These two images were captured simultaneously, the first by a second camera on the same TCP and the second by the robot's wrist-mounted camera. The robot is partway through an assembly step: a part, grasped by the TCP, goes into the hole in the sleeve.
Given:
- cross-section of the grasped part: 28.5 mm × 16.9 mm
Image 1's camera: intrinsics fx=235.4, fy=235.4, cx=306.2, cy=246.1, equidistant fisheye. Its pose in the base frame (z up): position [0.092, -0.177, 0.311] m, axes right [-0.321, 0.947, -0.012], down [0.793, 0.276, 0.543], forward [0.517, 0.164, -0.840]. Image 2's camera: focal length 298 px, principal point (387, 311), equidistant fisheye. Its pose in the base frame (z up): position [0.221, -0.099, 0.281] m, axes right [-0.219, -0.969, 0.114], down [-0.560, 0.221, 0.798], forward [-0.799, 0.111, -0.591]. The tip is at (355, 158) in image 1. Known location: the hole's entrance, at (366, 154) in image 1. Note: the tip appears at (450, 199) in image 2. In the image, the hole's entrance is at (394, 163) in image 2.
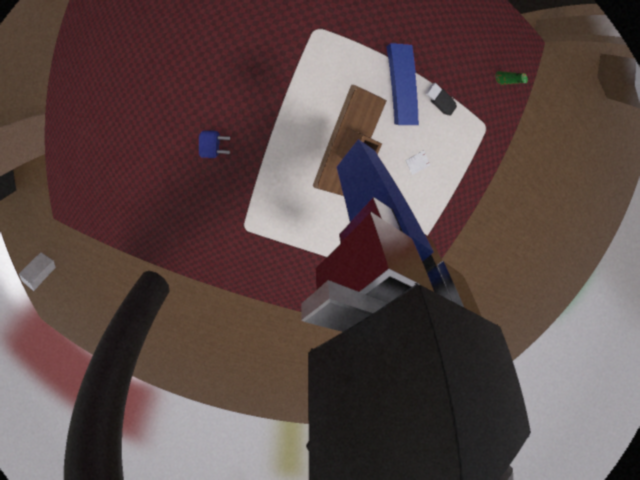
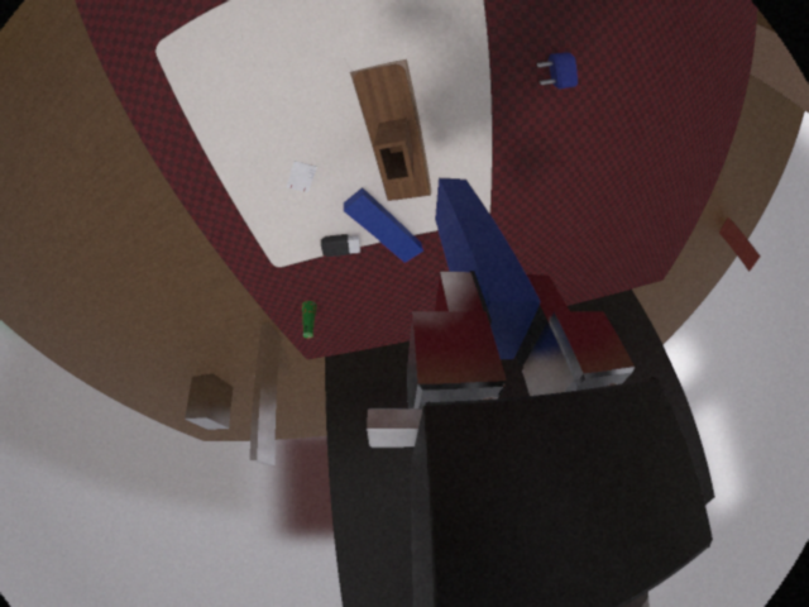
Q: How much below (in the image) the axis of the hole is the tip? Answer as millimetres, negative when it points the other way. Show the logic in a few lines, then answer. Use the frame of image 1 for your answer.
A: Tip at (355, 158), hole at (366, 154)
Gap along the axis ≈ 61.8 mm
Pushed straight in, it lands at (335, 143)
Its miss has a component of 10.8 px toward the top of the picture
Scale that way ≈ 0.92 px/mm
Offset = 10.8 / 0.92 = 11.7 mm
Answer: -11.7
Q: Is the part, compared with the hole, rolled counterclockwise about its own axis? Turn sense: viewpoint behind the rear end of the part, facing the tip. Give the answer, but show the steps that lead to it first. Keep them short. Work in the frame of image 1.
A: Across its tip, its midline runs from (344, 172) to (367, 145)
Matched to the hole, that would run from (348, 173) to (363, 143)
So it's rolled about 12° clockwise
Answer: no
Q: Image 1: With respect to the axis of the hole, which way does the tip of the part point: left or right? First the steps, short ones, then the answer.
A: Tip at (355, 158)
50 mm back along its center line: (370, 191)
If it were straight, that would be at (383, 181)
The difference has a component of 11.3 px left
At about 1.5 px/mm, that's 11.3 / 1.5 = 7.5 mm
Its rear end leans asin(7.5 / 50) = 9° that way, so its tip points right
Answer: right
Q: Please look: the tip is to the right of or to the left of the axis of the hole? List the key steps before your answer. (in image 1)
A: Tip at (355, 158), hole at (366, 154)
Gap along the axis ≈ 61.8 mm
Pushed straight in, it lands at (335, 143)
Its miss has a component of 32.5 px left
Scale that way ≈ 0.91 px/mm
Offset = 32.5 / 0.91 = 35.7 mm
Answer: left
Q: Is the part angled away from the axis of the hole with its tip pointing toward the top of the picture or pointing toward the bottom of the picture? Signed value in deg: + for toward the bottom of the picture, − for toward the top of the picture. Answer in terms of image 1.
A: -8
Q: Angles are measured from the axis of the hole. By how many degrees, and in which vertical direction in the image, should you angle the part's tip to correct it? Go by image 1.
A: 8° down
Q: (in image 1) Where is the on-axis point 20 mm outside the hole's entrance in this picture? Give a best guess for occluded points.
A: (374, 159)
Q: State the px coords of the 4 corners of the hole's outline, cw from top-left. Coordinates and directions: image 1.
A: (364, 139), (378, 145), (368, 169), (354, 164)
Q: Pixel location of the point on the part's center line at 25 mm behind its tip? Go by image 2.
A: (458, 217)
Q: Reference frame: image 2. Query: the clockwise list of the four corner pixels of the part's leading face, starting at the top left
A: (438, 177), (466, 179), (460, 220), (434, 219)
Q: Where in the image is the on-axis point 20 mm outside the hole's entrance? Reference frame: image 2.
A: (393, 175)
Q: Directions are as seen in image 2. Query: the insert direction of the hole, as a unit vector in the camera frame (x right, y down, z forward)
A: [0.06, -0.82, 0.56]
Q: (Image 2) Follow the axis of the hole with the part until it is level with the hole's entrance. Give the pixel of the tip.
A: (441, 156)
